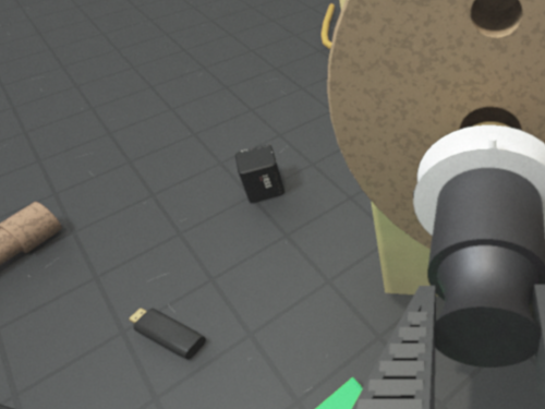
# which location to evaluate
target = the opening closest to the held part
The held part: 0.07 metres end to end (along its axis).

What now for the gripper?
Move the held part 1.7 mm closer to the camera. Then guide it straight in.
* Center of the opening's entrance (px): [490, 132]
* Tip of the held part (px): [490, 146]
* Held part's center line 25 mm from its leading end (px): [489, 199]
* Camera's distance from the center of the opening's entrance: 17.3 cm
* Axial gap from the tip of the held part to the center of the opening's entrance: 5.4 mm
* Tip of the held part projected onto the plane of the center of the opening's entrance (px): [491, 136]
